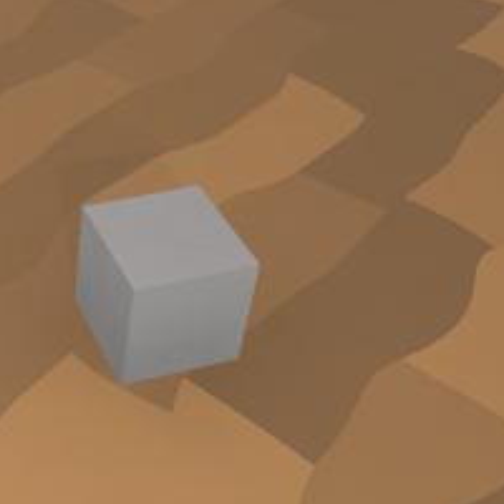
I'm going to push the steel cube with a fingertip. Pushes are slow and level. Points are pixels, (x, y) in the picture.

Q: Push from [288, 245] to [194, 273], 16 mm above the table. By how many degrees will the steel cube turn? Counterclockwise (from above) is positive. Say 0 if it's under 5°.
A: 0
